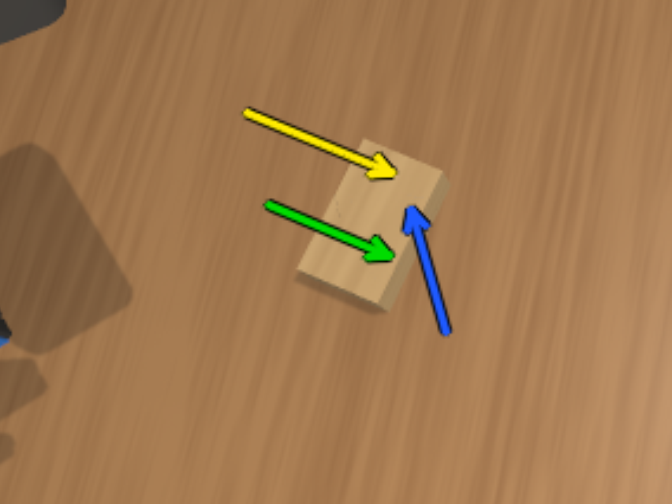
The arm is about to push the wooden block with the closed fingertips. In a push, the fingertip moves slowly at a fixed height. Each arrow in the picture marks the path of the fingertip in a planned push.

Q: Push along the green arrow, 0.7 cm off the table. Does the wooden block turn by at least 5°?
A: Yes.
